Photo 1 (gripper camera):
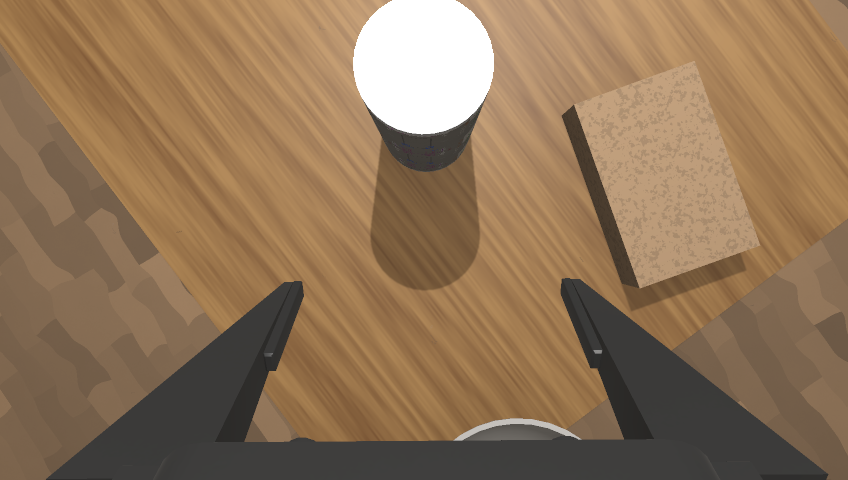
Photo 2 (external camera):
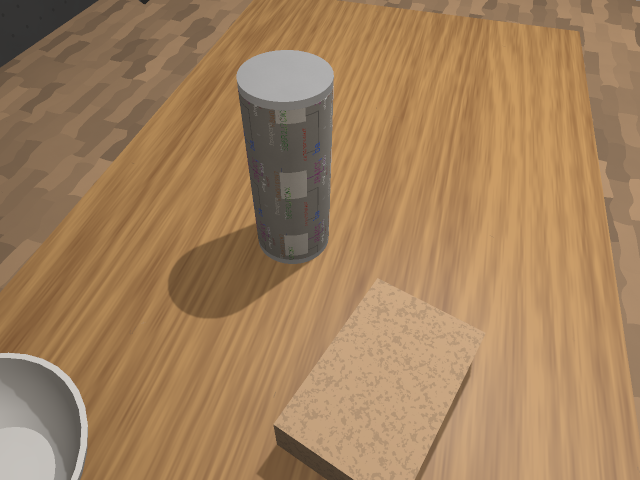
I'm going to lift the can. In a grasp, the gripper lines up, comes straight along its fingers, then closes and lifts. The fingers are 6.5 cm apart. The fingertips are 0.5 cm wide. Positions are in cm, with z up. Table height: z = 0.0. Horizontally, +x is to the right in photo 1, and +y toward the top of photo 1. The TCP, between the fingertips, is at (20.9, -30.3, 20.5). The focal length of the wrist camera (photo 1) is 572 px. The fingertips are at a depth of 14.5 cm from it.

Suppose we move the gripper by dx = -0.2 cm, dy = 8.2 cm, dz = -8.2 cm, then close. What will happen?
It's held firmly, and lifts cleanly.
